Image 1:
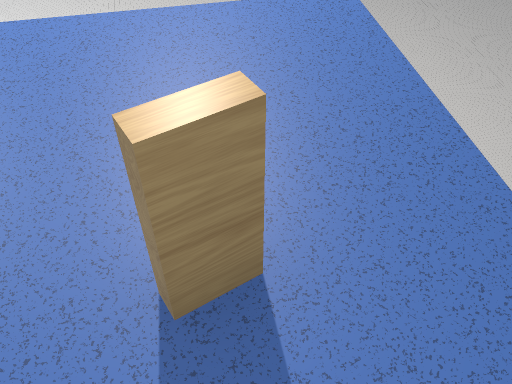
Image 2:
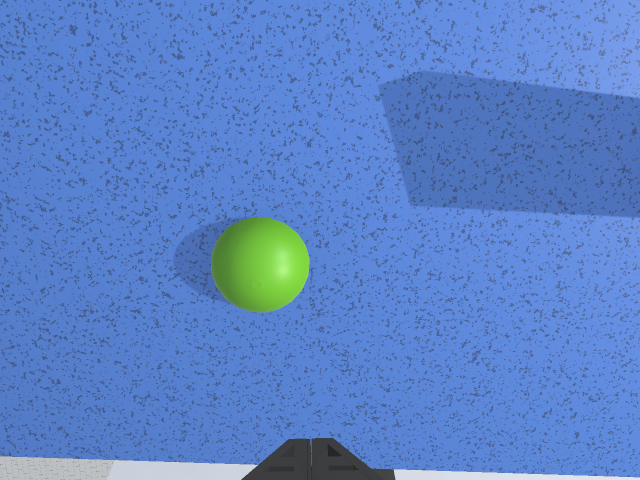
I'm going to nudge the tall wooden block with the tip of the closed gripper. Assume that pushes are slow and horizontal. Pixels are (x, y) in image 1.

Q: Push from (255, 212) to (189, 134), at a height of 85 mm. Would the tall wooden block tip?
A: Yes
